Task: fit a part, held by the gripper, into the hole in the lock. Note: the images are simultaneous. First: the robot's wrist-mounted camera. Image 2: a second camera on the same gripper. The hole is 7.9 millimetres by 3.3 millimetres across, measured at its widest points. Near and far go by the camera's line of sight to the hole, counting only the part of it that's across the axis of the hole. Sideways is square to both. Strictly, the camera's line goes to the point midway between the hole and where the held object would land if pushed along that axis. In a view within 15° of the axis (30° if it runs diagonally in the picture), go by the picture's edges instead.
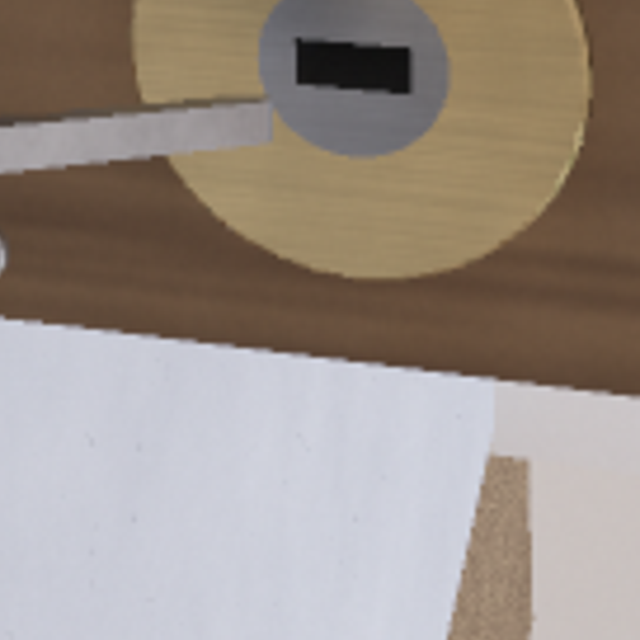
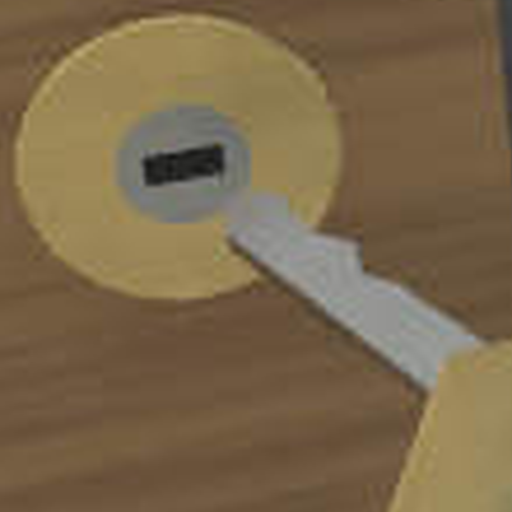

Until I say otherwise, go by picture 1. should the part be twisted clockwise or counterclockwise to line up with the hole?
clockwise
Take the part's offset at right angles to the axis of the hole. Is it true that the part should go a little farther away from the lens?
No
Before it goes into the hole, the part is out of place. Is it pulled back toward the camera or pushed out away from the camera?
Pushed out
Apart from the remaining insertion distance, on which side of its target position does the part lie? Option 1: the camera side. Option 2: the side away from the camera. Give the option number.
2
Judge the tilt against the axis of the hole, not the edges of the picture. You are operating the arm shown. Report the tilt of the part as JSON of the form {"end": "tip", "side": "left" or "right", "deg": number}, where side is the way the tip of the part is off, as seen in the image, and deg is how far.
{"end": "tip", "side": "right", "deg": 32.7}
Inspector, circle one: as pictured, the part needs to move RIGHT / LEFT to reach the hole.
Right
